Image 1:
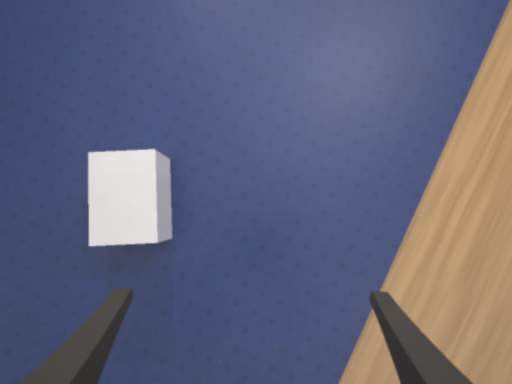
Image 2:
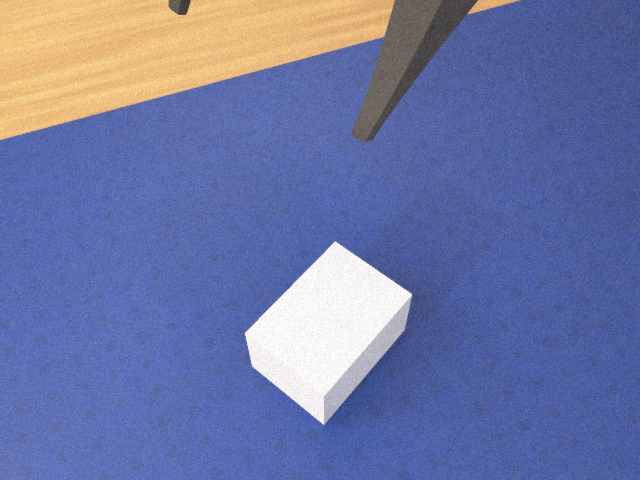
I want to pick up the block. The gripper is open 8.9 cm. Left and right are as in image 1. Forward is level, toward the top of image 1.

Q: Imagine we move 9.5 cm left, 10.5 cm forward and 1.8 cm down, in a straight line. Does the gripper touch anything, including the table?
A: No

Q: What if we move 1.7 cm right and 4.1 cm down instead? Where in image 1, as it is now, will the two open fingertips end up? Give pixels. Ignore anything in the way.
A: [199, 271] and [372, 273]

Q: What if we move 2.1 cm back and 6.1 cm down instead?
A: [173, 302] and [330, 304]

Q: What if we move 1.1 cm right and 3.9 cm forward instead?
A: [163, 186] and [394, 190]

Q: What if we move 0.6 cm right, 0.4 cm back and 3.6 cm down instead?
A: [173, 280] and [353, 283]

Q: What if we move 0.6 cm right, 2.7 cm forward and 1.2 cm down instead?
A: [159, 217] and [371, 221]

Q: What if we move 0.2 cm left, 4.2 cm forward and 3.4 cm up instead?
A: [82, 165] and [406, 170]

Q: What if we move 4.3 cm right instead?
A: [247, 291] and [482, 294]
